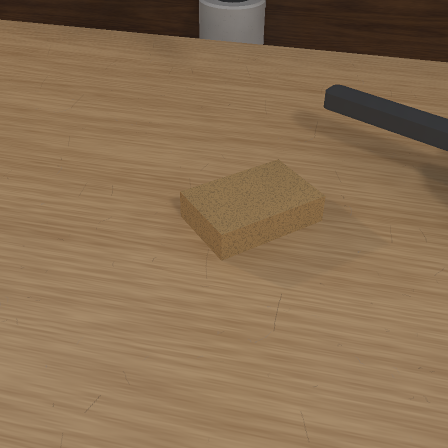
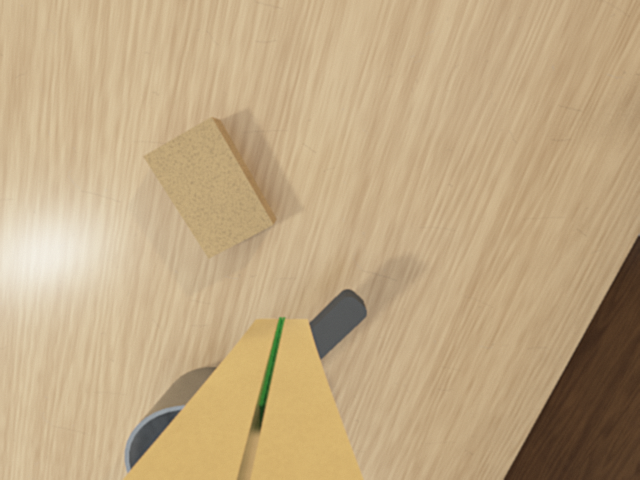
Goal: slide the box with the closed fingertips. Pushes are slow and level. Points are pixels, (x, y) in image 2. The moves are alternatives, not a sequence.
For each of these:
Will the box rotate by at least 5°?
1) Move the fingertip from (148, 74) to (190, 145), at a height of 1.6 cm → No
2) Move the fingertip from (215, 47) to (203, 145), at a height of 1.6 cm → No
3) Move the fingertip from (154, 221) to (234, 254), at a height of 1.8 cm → Yes
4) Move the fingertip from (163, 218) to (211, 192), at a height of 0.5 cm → No
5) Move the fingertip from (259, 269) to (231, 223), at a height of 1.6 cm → No
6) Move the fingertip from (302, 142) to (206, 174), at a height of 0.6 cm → Yes
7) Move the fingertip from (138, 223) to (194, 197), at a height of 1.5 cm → No
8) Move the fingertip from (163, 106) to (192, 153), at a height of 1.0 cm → No
